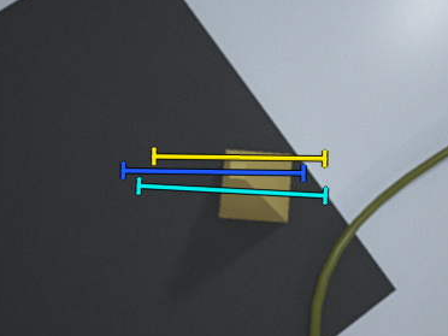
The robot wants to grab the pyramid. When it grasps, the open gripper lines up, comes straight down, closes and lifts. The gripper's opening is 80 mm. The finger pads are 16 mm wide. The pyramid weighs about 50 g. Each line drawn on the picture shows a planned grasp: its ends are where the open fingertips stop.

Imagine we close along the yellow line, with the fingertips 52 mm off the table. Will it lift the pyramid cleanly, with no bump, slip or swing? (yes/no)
yes
